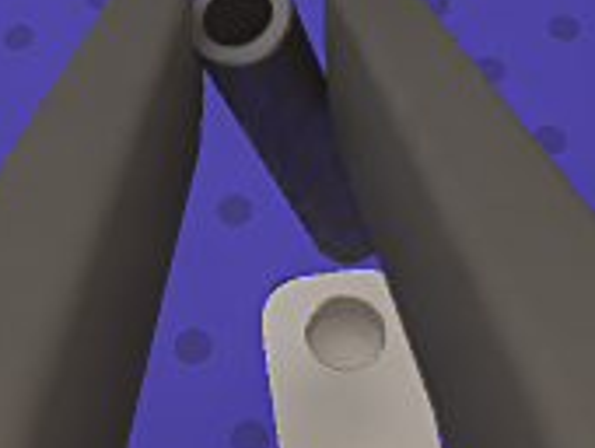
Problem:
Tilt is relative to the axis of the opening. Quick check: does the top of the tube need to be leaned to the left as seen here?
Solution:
No.
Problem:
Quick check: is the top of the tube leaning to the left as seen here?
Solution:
Yes.
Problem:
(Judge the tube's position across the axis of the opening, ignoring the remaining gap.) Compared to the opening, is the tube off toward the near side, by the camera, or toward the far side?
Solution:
Toward the far side, 2.9 mm.
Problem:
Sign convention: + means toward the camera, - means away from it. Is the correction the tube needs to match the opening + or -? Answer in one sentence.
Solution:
The correction is +.
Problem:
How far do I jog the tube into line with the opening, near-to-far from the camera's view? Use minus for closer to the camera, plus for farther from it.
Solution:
-2.9 mm
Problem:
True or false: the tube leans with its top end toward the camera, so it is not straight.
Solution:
True
